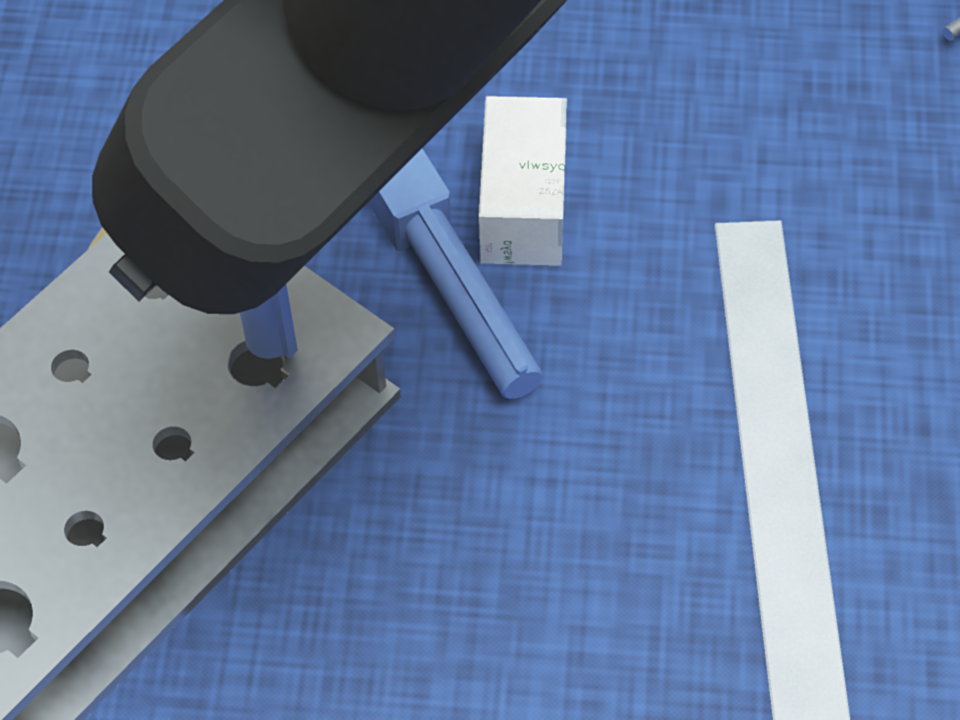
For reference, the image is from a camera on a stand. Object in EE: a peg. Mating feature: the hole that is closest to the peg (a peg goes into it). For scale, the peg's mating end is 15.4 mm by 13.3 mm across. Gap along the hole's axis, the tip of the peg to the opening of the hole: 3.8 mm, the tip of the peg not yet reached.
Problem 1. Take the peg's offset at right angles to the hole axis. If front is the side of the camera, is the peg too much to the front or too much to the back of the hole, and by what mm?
Too much to the back, 4 mm.

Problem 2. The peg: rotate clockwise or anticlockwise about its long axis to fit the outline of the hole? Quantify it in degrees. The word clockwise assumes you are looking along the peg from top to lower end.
clockwise, 1°

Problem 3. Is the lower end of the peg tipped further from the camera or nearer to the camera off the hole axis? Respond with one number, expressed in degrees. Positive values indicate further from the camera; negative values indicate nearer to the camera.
0
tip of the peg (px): [270, 339]
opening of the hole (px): [255, 362]
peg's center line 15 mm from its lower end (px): [264, 309]
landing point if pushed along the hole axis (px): [271, 346]
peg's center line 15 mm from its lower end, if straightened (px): [264, 309]
